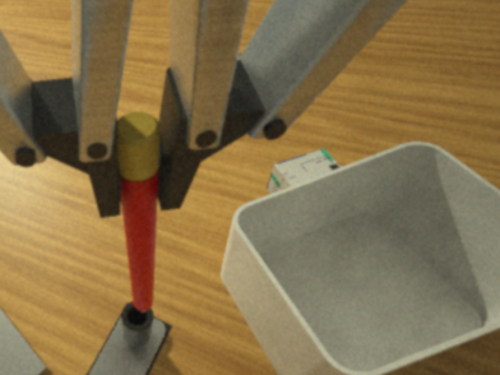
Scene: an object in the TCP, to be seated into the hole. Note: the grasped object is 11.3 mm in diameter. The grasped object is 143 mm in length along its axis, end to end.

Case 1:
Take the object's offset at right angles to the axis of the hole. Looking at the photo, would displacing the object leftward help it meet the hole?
Yes

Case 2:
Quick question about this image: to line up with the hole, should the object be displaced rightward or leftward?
It should be displaced leftward.

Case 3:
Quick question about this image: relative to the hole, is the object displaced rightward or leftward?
It's displaced rightward.

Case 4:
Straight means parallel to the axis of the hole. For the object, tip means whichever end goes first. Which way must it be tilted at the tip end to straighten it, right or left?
left

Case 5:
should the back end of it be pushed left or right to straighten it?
right

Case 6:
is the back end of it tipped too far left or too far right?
left
